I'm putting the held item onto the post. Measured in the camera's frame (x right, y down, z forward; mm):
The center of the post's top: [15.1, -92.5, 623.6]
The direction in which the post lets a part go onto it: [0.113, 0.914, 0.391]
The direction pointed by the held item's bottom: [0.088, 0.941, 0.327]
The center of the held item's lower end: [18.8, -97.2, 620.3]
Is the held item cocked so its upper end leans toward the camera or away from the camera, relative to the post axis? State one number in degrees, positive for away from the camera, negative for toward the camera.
4
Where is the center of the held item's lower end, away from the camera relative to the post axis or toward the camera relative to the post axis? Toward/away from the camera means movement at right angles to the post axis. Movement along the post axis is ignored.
toward
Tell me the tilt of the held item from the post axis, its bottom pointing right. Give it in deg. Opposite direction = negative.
-1
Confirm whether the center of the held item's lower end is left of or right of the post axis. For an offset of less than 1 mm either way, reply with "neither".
right
